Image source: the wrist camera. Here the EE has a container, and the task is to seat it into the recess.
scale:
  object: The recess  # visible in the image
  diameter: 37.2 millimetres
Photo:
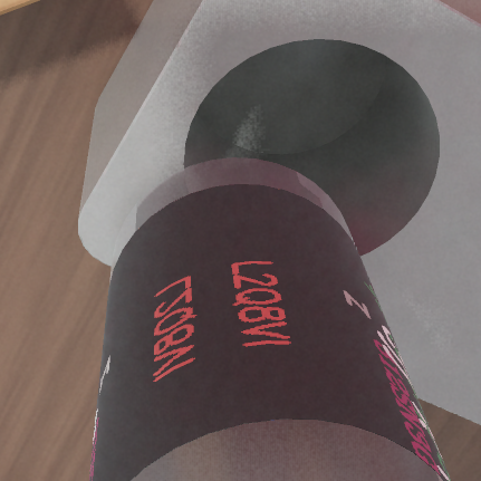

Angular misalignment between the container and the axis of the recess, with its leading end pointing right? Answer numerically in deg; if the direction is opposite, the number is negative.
-1
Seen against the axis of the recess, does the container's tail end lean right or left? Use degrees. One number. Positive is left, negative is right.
-1
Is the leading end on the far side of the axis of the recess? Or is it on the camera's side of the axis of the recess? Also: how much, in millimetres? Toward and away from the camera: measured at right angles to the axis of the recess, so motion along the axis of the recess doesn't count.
14 mm to the far side
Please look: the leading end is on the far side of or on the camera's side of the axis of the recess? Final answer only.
Far side
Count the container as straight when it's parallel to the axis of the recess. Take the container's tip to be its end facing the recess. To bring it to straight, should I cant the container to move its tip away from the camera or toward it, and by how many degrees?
Tip toward the camera, 6°
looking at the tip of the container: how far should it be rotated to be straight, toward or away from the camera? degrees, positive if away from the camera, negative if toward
-6°
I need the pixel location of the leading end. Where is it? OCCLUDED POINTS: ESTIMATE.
(233, 264)
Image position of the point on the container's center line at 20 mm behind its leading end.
(243, 336)
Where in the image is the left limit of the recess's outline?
(186, 184)
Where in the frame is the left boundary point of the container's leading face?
(128, 285)
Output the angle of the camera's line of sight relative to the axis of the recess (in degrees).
29
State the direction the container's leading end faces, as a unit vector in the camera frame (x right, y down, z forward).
[-0.09, -0.36, 0.93]
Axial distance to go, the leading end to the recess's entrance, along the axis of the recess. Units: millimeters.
2 mm
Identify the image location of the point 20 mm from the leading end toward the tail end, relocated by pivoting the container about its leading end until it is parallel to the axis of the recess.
(242, 348)
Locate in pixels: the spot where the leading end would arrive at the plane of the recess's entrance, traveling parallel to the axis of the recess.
(232, 257)
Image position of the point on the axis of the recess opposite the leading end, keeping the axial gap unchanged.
(314, 166)
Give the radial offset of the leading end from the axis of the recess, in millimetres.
20
